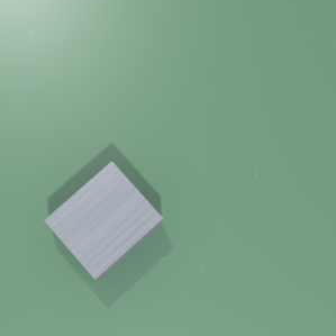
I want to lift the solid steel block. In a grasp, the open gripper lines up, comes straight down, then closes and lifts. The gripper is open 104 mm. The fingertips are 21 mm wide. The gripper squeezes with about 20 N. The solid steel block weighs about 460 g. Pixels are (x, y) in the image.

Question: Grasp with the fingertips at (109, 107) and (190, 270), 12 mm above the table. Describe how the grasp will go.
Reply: It slips out as the fingers close.
